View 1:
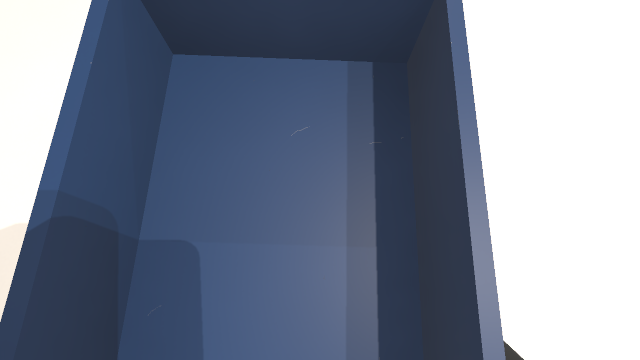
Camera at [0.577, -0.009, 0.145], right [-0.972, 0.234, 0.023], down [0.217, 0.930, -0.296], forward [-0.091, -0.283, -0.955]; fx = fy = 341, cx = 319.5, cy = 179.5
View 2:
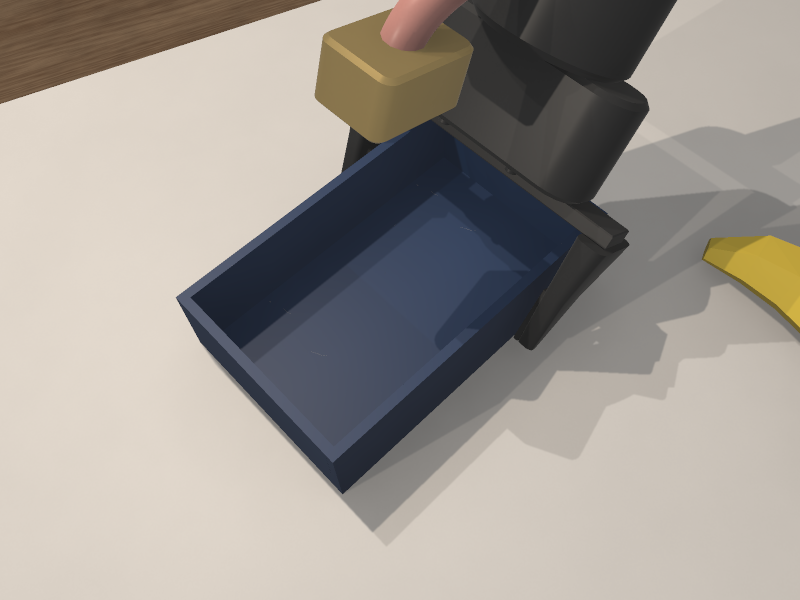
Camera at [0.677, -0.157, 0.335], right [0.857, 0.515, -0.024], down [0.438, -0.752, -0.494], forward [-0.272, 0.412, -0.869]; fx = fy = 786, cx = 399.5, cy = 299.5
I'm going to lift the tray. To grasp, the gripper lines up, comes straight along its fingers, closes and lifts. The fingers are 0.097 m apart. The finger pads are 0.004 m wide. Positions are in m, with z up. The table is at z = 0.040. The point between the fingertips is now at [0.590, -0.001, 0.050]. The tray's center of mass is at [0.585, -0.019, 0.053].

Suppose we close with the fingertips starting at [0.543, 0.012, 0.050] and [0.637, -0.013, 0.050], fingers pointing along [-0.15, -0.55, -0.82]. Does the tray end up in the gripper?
Yes
